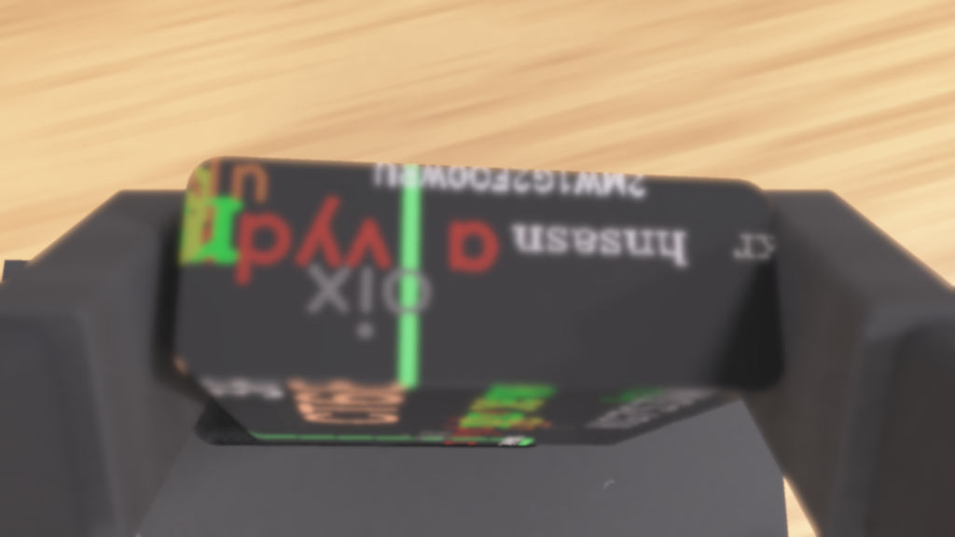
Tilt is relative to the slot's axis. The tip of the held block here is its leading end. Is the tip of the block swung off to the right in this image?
No.
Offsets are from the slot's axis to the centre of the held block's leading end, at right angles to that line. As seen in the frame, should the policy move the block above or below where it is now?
Above
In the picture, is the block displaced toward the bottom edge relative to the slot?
Yes
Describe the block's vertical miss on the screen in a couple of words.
Too far down
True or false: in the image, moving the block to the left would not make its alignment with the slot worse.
True
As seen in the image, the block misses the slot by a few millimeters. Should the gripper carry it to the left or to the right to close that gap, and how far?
To the left, 9.6 mm
